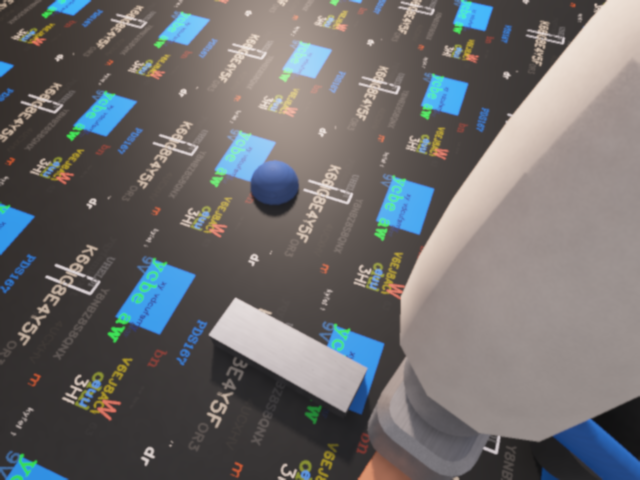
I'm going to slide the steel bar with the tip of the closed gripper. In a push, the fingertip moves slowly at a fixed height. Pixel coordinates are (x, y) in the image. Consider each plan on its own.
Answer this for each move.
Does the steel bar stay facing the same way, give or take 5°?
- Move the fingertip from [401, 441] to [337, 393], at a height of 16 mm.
Yes
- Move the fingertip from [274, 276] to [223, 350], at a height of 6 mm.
No
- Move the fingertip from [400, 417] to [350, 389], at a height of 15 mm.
Yes
